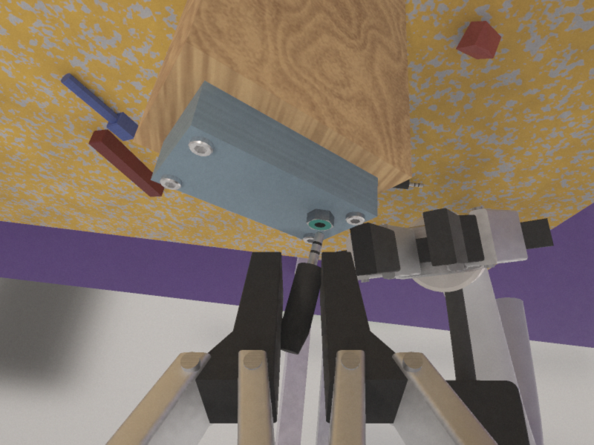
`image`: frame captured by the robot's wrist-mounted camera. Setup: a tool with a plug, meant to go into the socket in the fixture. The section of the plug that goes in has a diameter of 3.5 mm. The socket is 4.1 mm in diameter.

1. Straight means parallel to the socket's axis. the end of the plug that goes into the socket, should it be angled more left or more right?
left
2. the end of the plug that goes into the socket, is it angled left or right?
right
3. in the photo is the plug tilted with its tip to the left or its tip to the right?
right
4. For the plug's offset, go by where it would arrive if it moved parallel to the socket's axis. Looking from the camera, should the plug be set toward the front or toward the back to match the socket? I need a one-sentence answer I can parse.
It should be set toward the front.
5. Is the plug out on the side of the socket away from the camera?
Yes
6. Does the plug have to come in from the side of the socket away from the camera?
Yes
